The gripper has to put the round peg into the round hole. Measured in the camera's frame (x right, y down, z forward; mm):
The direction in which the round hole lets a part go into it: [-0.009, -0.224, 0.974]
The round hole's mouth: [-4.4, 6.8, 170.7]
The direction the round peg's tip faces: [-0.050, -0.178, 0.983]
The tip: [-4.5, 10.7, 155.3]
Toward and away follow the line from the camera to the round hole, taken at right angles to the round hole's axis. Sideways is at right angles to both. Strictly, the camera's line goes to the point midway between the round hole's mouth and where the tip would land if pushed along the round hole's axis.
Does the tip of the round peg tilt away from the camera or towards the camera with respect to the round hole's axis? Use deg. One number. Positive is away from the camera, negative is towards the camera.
3

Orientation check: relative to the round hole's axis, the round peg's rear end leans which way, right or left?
right

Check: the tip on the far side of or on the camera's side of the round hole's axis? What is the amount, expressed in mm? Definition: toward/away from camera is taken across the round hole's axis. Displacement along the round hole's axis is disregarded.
0.3 mm to the far side
